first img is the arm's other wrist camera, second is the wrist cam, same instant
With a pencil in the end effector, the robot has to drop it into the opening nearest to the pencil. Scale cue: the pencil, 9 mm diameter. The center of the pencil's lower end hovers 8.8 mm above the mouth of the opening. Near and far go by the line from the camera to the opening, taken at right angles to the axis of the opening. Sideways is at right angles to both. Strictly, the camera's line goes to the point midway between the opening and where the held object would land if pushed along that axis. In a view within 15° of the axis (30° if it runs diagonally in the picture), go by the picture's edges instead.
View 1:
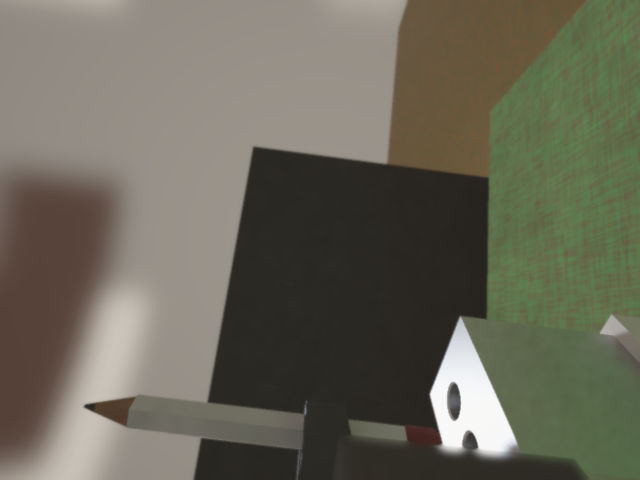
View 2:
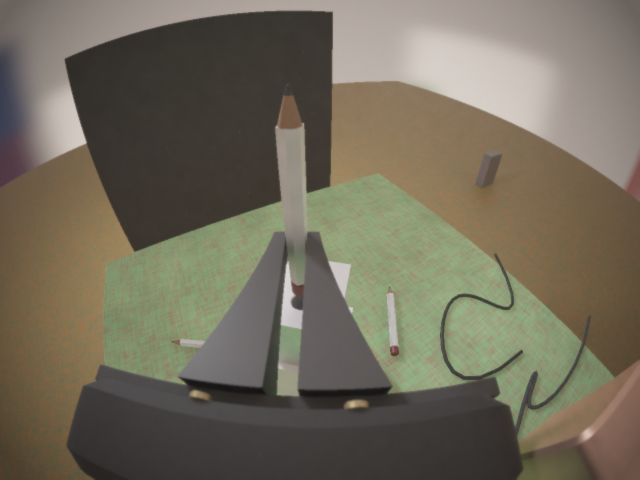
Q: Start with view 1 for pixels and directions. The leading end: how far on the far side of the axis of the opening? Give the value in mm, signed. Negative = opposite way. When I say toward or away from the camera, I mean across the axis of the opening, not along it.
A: 0
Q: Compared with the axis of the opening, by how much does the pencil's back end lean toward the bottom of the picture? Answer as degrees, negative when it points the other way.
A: 0
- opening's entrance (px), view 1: [470, 453]
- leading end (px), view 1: [437, 447]
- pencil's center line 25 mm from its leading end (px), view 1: [342, 436]
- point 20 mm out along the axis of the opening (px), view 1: [394, 444]
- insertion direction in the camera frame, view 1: [0.99, 0.13, 0.02]
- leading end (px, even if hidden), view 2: [301, 290]
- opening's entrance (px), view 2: [301, 301]
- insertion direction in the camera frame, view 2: [0.00, 0.76, 0.66]
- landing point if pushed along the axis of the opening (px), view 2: [302, 301]
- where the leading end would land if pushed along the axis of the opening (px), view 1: [470, 451]
